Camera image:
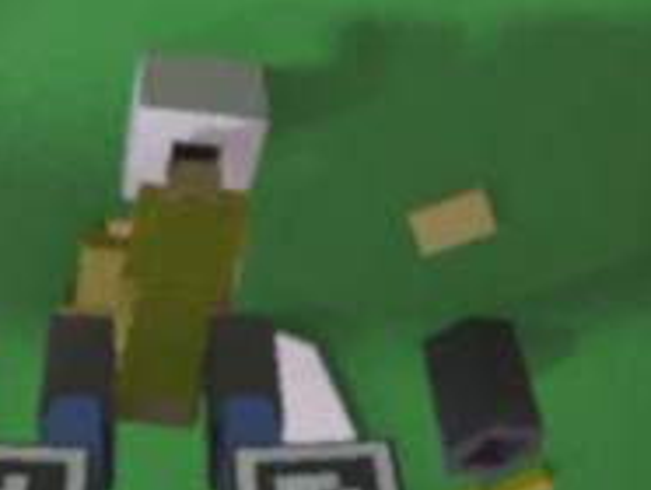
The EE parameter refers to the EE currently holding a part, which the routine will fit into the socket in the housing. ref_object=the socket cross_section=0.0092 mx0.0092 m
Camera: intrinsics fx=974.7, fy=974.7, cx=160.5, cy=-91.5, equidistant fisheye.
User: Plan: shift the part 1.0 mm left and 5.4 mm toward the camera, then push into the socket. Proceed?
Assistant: Not yet. That move goes the wrong way. Tilt the part's rear end 8 degrees right and 6 degrees away from the camera, pivoting on its tip. Roll it 9 degrees clockwise, as seen from its rear end. Shift the part 1.0 mm left and 5.4 mm away from the camera. Then slide it straight in.
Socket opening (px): (193, 161)
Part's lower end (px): (199, 172)
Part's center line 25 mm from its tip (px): (181, 272)
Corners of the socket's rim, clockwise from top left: (172, 139), (223, 145), (214, 181), (164, 176)
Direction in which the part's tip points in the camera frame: [0.14, -0.38, 0.92]
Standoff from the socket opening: 8.6 mm
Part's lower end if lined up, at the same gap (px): (194, 194)
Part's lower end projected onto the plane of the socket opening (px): (198, 139)
